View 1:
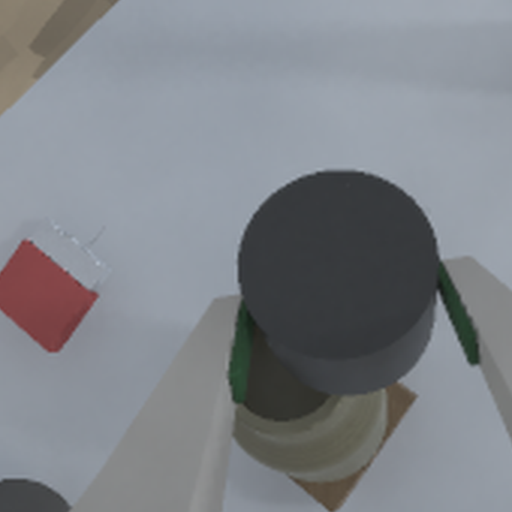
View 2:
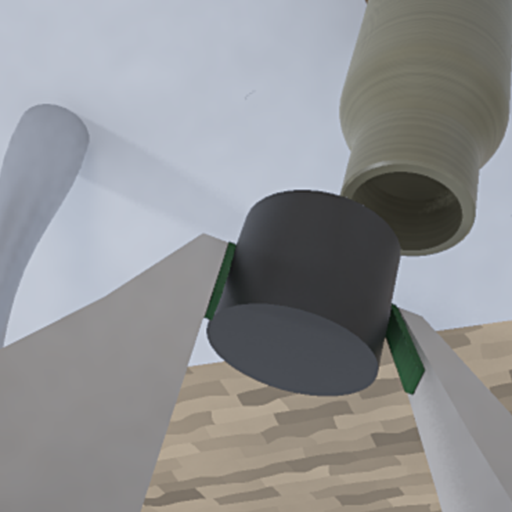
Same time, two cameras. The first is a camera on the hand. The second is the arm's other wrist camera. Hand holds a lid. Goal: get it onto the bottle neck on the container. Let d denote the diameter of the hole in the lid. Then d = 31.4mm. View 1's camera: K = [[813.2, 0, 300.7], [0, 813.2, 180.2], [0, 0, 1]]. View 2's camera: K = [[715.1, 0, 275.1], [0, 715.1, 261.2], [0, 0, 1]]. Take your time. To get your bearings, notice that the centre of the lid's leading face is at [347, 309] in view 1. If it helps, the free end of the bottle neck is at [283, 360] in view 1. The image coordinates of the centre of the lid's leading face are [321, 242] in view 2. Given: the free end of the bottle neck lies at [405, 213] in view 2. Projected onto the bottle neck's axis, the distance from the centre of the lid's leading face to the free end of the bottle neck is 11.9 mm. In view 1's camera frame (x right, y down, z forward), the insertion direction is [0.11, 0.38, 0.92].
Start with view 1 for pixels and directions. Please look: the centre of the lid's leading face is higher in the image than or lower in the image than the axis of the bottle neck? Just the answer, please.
higher
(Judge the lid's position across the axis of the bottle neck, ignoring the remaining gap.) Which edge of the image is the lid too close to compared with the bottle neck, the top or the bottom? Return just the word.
top
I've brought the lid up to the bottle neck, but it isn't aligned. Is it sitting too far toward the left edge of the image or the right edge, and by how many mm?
The right edge, 14.4 mm
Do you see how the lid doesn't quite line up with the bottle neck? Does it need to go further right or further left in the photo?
It needs to go further left.
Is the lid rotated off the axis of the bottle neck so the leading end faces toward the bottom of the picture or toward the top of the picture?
down
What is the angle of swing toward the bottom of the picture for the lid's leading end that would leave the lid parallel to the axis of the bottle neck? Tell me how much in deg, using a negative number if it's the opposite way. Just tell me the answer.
-4
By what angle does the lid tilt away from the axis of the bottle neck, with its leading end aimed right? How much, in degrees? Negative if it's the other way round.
+1
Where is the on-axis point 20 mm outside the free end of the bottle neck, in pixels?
[269, 342]
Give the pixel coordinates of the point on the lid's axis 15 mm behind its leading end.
[342, 284]
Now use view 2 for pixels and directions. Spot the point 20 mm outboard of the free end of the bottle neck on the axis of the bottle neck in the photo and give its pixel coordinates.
[393, 283]
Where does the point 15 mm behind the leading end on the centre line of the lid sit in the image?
[305, 300]
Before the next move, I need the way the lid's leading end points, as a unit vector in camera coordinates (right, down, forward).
[0.25, -0.79, 0.56]
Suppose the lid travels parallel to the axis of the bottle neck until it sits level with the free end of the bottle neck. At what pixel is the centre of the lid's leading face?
[331, 204]
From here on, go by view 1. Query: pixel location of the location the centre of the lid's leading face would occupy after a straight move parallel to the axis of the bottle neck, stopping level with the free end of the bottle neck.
[351, 322]
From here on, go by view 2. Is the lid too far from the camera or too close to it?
Too far from the camera, by 1.8 mm.
